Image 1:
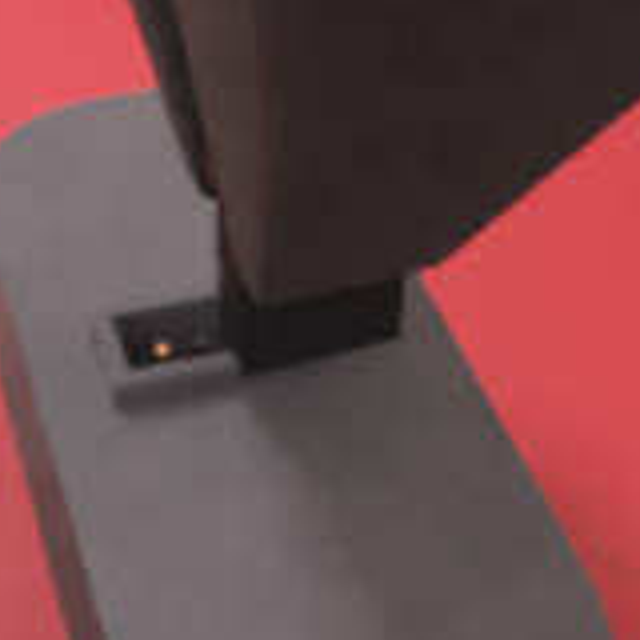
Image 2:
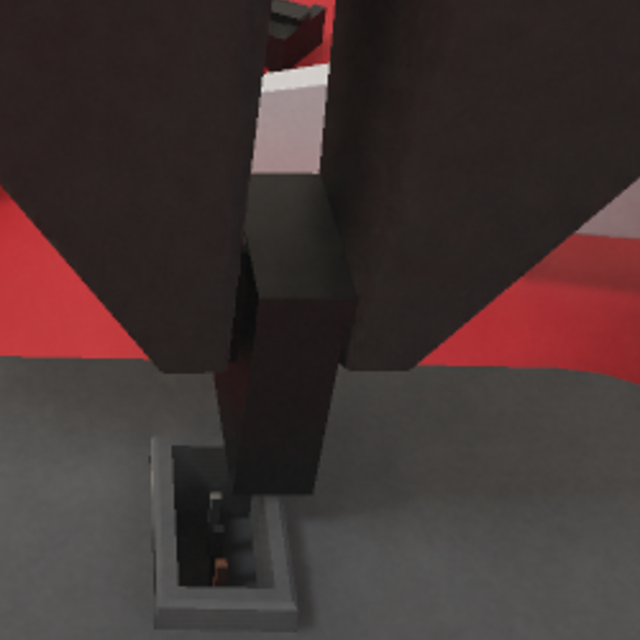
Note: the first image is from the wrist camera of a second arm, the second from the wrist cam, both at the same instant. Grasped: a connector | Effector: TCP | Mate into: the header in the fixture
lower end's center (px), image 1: [308, 335]
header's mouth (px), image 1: [201, 327]
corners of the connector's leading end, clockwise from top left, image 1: [218, 329], [371, 291], [400, 342], [243, 381]
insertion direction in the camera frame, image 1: [0.08, 0.77, 0.64]
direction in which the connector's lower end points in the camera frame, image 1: [0.10, 0.75, 0.66]
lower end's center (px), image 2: [260, 435]
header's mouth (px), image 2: [220, 512]
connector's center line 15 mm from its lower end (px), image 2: [286, 268]
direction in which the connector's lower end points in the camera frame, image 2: [-0.04, 0.82, 0.57]
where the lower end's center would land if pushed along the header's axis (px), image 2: [259, 438]
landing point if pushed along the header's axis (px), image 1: [308, 339]
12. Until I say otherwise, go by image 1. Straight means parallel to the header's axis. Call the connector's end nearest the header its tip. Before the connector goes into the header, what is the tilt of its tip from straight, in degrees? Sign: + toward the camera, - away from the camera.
-2°
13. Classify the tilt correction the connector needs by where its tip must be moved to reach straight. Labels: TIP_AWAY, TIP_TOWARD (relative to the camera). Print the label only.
TIP_TOWARD
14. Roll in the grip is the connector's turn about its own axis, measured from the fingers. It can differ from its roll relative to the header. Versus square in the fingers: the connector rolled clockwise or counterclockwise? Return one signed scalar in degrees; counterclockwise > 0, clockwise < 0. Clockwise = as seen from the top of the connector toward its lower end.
0
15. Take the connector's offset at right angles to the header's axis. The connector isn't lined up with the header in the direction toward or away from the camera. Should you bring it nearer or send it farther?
Farther
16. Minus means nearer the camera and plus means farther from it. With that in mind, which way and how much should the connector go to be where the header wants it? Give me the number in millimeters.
+1.0 mm
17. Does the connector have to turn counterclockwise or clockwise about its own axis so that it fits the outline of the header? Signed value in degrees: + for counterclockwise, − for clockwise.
-3
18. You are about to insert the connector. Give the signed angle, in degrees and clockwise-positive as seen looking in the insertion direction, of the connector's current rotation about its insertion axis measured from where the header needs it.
-3°
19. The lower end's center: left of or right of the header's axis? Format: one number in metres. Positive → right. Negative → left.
0.0079
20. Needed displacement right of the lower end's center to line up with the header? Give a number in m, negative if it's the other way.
-0.0079
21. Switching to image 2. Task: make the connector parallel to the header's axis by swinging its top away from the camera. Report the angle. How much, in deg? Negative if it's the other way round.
1
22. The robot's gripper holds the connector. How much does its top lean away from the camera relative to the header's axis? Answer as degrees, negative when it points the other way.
-1
